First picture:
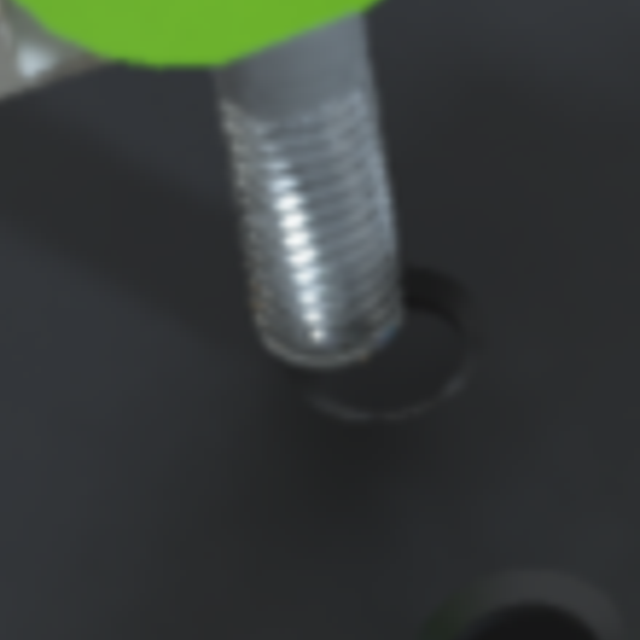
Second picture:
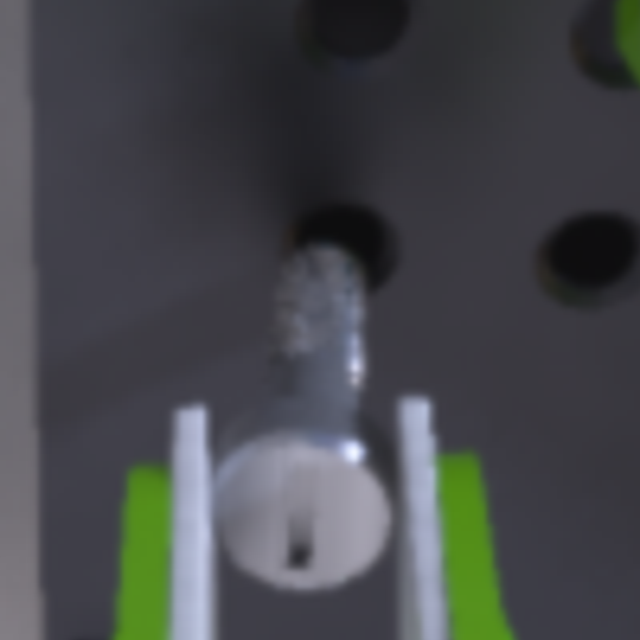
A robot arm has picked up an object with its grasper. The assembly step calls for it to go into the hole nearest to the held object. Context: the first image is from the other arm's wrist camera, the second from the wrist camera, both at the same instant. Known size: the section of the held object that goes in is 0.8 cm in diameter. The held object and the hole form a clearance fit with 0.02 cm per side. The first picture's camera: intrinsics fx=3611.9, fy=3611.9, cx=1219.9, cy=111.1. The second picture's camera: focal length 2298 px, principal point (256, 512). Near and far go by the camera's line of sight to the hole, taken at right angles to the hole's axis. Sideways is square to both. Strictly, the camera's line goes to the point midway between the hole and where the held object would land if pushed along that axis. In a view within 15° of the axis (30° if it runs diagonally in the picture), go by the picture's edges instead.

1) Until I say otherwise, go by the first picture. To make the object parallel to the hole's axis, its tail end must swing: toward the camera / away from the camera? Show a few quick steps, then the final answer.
If it were straight, the object would be seen about 42° from end-on
It's seen about 47° from end-on
Its tail end leans 47 - 42 = 5° away from the camera, so its tip points toward the camera
Answer: toward
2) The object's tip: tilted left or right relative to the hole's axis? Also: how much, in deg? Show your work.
Tip at (331, 319)
10 mm back along its center line: (310, 184)
If it were straight, that would be at (298, 198)
The difference has a component of 14.4 px right
At about 19.44 px/mm, that's 14.4 / 19.44 = 0.7 mm
Its tail end leans asin(0.7 / 10) = 4° that way, so its tip points left
Answer: left, 4 degrees
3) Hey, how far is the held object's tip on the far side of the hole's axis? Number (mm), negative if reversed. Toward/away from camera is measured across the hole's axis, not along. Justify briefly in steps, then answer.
The first picture: tip at (331, 319), hole at (385, 341)
The second picture: tip at (321, 281), hole at (340, 251)
Let g be the gap along the axis, d the offset away from the first picture's camera, and s the offset to the right in the first picture
s ≈ -2.5 mm
In the first picture it looks 1.9 mm out along the axis: 0.66 g + 0.75 d + 0.01 s = 1.9
In the second picture it looks -1.9 mm across the axis (right is positive): -0.98 d + 0.22 s = -1.9
Solving: g = 1.4 mm, d = 1.4 mm
Answer: 1.4
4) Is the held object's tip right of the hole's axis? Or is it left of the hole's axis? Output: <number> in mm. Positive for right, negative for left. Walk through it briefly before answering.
Tip at (331, 319), hole at (385, 341)
Gap along the axis ≈ 1.4 mm
Pushed straight in, it lands at (335, 335)
Its miss has a component of 47.0 px left
Scale that way ≈ 18.66 px/mm
Offset = 47.0 / 18.66 = 2.5 mm
Answer: -2.5
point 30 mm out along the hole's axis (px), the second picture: (353, 464)
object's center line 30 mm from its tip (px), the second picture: (306, 471)
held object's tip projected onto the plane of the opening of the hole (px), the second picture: (321, 272)
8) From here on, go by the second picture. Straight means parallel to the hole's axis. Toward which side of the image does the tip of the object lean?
Right
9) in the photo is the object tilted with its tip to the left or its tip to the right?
right
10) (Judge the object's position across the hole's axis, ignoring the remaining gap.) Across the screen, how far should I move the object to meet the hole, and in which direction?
1.8 mm to the right
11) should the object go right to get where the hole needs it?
yes
